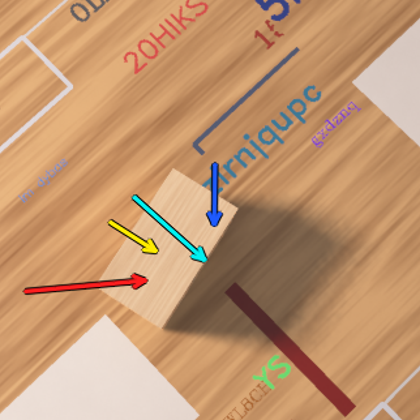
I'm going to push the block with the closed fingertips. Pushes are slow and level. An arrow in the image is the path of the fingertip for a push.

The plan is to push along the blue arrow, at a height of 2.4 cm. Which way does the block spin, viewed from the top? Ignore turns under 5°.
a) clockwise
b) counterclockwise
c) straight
a
